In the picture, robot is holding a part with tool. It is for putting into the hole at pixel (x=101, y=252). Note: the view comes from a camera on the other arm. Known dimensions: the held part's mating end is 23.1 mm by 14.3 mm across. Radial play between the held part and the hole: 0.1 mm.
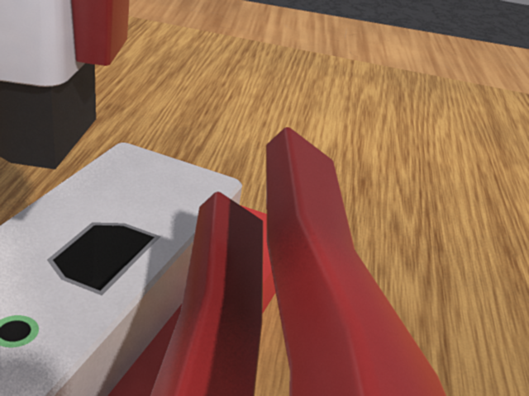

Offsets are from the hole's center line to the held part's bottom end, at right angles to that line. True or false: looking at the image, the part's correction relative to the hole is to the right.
True
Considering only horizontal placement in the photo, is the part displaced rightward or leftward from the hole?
It's displaced leftward.
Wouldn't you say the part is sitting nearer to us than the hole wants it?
Yes
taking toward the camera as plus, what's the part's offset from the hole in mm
+2 mm
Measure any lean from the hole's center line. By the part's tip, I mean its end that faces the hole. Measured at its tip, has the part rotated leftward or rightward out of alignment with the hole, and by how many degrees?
Rightward, 2°
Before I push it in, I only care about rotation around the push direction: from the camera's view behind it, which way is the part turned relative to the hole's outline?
Counterclockwise
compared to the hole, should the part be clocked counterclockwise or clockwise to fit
clockwise
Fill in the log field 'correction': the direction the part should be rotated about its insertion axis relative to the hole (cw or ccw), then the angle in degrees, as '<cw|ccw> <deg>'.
cw 15
